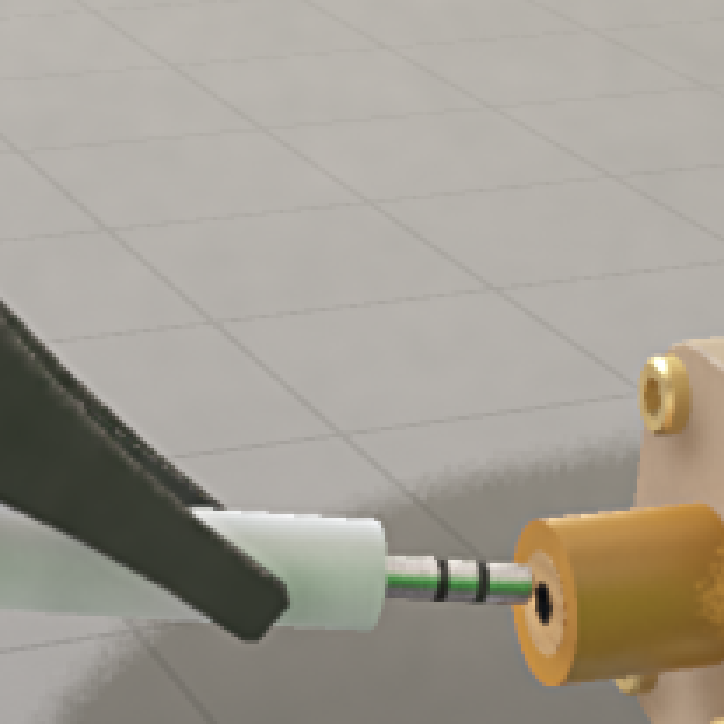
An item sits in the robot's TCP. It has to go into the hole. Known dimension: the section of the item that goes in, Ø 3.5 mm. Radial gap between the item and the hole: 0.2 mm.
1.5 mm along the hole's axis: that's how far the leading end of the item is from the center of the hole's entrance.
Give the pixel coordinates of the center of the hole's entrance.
(543, 603)
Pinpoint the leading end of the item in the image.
(530, 585)
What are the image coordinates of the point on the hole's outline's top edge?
(541, 581)
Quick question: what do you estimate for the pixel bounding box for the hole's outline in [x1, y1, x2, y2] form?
[534, 580, 552, 625]
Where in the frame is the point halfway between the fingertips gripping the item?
(243, 579)
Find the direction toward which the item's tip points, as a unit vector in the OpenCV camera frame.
[0.98, 0.03, 0.21]
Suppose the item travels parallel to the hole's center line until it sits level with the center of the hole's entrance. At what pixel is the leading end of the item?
(546, 583)
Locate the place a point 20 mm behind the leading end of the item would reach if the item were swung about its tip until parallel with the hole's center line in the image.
(306, 611)
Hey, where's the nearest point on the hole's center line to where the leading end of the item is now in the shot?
(527, 605)
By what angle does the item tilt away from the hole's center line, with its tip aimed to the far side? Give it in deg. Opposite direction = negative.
-3
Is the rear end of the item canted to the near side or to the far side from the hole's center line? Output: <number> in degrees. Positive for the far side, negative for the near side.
3
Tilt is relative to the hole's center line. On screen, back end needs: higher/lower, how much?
Lower, 9°
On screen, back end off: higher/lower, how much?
Higher, 9°
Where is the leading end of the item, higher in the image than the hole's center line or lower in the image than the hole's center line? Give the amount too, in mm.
higher, 1.6 mm
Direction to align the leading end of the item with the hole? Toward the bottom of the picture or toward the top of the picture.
down
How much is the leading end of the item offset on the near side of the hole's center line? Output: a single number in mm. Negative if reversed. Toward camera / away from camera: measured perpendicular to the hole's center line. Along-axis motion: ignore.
1.0
